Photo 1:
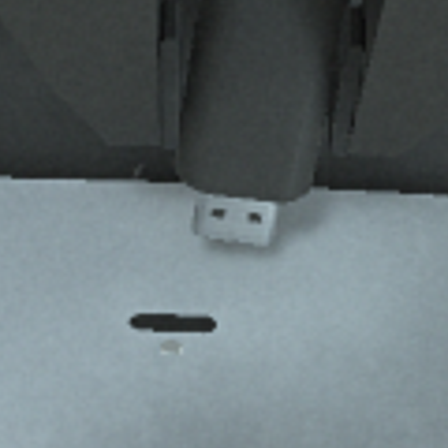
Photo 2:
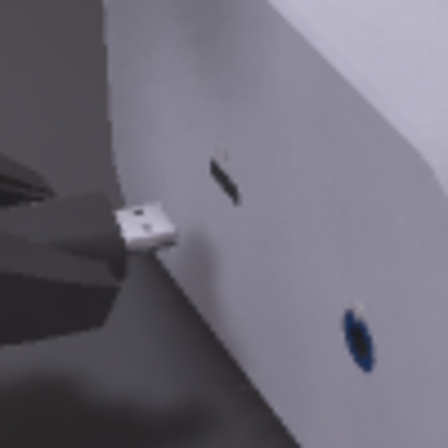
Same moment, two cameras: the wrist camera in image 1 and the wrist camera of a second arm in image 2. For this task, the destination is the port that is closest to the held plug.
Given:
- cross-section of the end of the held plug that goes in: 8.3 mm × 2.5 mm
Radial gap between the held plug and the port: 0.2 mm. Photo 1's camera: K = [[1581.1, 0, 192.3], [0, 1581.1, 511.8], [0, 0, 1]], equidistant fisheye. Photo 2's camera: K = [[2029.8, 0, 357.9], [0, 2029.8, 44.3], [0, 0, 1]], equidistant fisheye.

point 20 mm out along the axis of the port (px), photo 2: [70, 224]
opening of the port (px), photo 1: [173, 323]

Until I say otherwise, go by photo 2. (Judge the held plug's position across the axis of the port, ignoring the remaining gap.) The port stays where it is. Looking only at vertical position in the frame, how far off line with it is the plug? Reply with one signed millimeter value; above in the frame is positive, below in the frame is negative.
-3 mm

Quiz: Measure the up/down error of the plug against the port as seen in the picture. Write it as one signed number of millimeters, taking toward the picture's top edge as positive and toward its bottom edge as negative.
-3 mm

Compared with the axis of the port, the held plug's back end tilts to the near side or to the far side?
far side
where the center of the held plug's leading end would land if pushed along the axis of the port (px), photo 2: [207, 212]

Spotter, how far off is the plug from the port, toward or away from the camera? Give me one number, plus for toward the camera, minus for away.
-9 mm

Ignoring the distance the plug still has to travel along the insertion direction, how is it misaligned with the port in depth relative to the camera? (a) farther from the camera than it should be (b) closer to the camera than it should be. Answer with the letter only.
a

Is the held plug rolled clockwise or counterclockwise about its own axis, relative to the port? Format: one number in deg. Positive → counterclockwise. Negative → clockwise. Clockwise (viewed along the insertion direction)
1

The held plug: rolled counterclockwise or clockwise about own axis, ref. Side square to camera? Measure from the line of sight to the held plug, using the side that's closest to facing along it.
clockwise

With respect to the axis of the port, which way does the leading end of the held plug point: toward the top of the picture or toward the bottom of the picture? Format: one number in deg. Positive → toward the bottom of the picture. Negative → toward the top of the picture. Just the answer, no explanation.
4
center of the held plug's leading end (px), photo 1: [231, 236]
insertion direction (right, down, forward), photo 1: [-0.02, 0.72, 0.69]
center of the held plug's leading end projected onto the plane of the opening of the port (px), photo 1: [230, 279]
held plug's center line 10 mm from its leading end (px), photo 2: [90, 239]
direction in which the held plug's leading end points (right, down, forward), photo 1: [-0.13, 0.71, 0.69]
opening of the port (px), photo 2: [224, 181]
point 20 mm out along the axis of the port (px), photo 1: [175, 148]
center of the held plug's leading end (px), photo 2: [168, 223]
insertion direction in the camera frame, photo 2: [0.88, -0.23, 0.41]

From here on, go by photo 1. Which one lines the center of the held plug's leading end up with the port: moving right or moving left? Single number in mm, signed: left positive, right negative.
6
